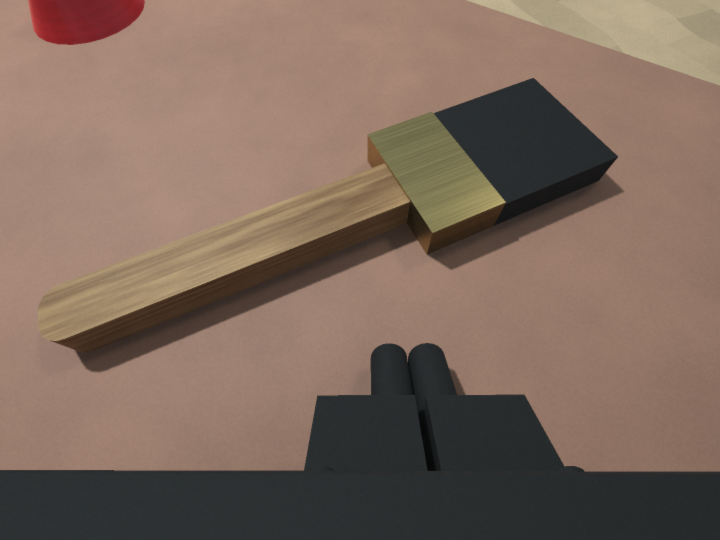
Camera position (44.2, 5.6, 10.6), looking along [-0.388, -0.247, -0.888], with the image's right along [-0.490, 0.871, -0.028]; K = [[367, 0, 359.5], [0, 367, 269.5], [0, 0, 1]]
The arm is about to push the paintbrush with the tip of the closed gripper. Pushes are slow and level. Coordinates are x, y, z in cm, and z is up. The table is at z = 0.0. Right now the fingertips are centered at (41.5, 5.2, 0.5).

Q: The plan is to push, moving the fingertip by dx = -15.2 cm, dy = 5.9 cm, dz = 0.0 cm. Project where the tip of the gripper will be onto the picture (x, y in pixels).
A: (712, 93)

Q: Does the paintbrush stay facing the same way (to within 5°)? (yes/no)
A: yes
